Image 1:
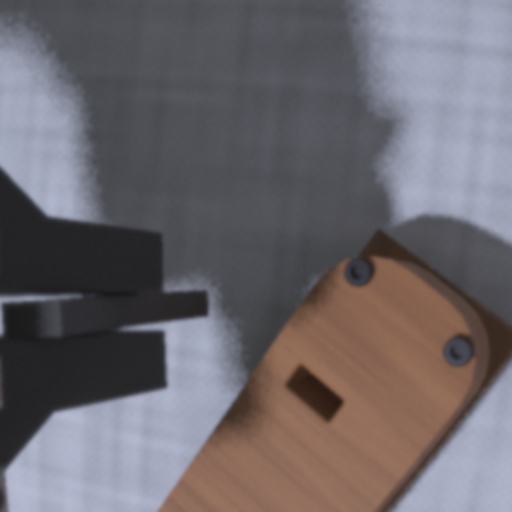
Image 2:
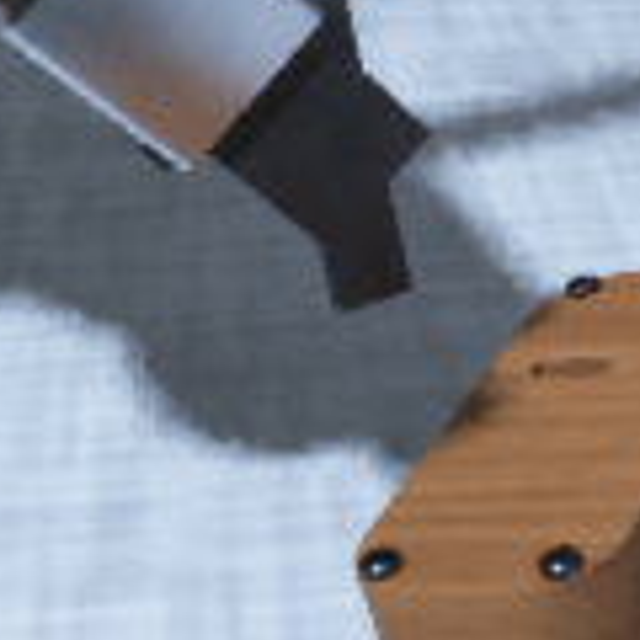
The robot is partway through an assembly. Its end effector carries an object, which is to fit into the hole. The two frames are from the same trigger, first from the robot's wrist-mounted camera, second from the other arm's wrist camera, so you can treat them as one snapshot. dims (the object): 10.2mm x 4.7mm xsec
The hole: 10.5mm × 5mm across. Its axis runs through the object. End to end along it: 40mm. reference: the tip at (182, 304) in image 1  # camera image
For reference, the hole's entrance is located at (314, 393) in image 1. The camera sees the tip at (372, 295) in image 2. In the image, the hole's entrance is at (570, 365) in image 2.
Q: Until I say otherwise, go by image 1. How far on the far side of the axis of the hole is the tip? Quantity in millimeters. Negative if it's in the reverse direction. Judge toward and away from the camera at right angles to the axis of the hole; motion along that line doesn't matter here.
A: 17
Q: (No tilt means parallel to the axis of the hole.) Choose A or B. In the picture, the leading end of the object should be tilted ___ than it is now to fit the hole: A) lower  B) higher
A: A
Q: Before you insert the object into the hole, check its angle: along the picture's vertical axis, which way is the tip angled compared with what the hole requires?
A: Up
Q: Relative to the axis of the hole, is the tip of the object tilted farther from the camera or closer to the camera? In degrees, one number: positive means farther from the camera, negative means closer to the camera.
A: 1.4
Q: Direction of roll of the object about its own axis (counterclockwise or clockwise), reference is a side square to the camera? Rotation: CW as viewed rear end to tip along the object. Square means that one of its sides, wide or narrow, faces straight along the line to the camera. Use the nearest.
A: clockwise
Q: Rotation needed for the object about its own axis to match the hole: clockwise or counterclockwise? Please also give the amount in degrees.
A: clockwise, 39.3 deg
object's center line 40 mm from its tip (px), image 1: (30, 318)
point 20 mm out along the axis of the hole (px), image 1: (265, 408)
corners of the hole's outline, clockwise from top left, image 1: (299, 363), (344, 401), (328, 423), (284, 384)
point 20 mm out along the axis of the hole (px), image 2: (534, 220)
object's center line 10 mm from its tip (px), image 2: (355, 225)
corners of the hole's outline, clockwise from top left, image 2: (539, 357), (615, 353), (603, 372), (525, 376)
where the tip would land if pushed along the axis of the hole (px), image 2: (394, 371)
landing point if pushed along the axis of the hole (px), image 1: (213, 303)
